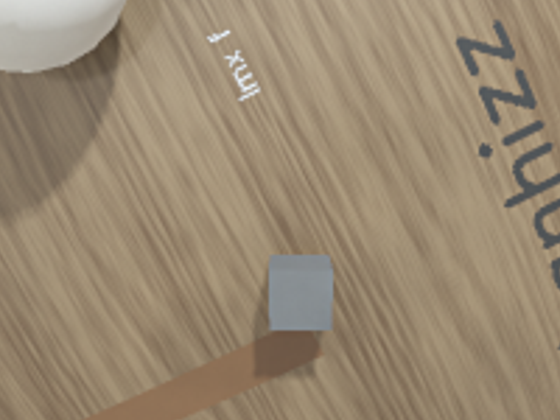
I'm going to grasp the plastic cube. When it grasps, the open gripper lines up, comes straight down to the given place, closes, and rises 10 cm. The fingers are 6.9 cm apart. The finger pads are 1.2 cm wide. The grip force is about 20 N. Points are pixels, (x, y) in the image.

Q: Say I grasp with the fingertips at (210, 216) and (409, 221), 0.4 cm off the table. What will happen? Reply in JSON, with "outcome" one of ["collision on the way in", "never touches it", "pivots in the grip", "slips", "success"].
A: {"outcome": "never touches it"}
